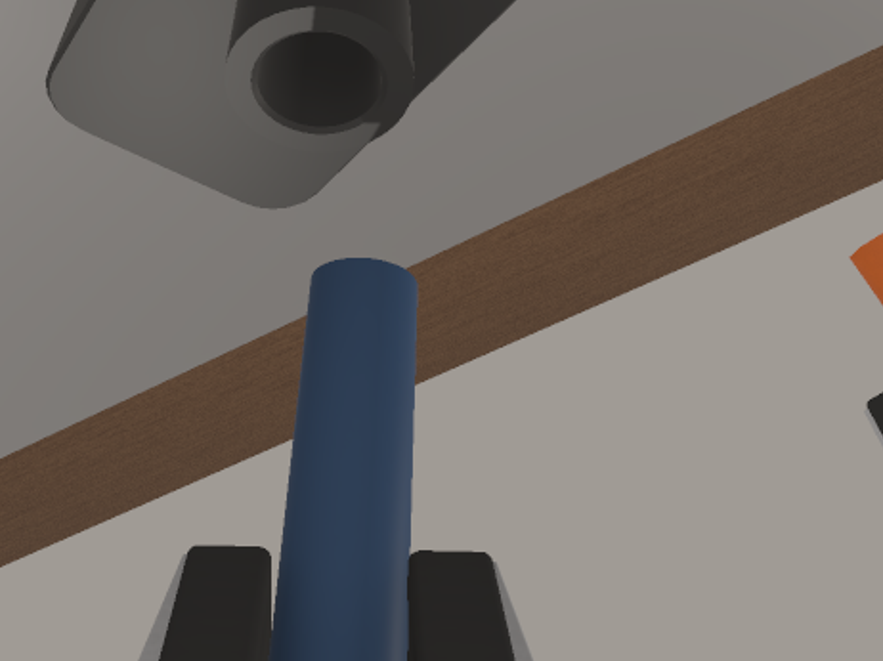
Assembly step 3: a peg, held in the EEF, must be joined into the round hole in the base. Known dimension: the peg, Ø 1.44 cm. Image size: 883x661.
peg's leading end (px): (364, 284)
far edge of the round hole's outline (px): (319, 130)
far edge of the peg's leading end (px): (362, 307)
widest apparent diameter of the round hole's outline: 125 px
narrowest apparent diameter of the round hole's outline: 95 px
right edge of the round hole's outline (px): (381, 86)
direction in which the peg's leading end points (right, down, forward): [0.08, -0.81, 0.59]

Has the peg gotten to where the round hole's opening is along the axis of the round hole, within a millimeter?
no
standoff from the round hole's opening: 8 mm
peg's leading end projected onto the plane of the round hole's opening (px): (364, 239)
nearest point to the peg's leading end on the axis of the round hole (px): (316, 130)
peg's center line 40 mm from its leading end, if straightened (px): (364, 606)

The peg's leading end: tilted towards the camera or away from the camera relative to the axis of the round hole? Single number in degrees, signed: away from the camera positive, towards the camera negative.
-8

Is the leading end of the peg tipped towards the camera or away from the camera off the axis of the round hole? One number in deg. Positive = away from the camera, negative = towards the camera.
-8

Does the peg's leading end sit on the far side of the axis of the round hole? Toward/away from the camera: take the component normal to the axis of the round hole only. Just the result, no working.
yes

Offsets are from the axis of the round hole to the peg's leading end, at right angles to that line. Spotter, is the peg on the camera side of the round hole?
No
